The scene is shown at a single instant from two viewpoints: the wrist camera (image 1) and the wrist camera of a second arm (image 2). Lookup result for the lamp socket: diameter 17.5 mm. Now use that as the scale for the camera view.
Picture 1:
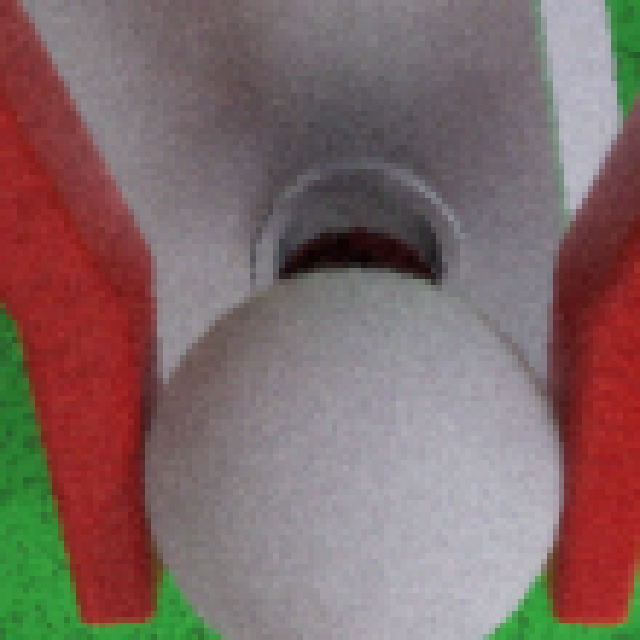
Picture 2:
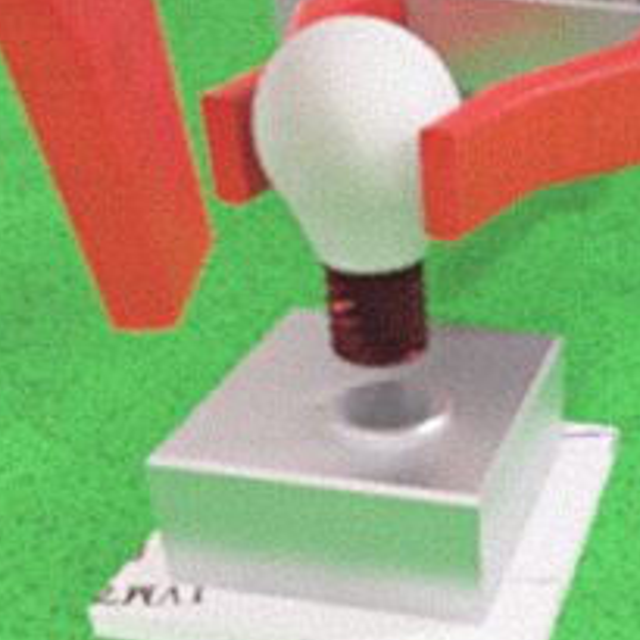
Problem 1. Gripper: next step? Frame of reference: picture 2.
It's lined up and straight, so guide it straight in.

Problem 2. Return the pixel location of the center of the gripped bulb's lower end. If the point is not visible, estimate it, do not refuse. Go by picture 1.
(357,305)

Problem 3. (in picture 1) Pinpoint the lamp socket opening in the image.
(358,269)

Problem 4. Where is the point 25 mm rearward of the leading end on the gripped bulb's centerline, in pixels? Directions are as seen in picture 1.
(355,412)

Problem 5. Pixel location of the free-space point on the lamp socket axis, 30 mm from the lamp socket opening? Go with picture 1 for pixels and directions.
(360,385)

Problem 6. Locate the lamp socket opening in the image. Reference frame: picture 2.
(386,404)

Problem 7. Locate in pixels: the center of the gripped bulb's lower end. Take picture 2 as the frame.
(380,347)

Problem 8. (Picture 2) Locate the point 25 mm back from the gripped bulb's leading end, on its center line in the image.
(367,202)

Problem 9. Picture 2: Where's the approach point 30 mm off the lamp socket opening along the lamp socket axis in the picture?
(372,237)

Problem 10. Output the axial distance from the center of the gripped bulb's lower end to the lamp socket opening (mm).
10.6

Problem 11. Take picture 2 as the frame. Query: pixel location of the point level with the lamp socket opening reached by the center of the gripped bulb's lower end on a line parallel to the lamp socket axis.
(385,403)

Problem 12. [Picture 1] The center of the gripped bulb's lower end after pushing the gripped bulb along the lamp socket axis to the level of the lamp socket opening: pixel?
(356,269)
